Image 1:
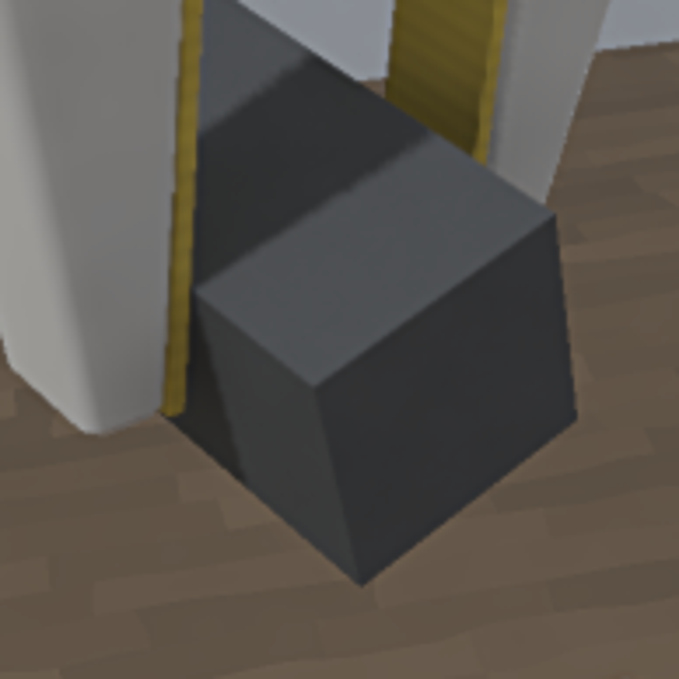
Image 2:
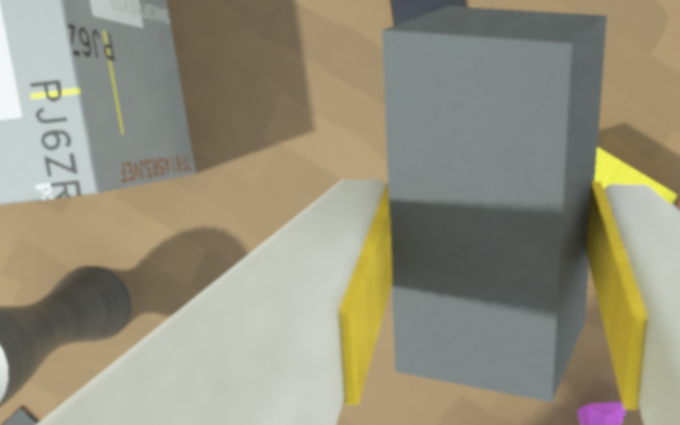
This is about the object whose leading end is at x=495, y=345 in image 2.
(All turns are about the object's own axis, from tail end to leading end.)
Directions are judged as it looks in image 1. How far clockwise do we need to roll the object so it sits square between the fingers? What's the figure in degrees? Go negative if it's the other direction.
17
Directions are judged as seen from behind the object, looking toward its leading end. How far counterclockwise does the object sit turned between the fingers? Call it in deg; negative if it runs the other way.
-17
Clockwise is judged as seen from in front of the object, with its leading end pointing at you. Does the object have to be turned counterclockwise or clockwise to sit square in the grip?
clockwise
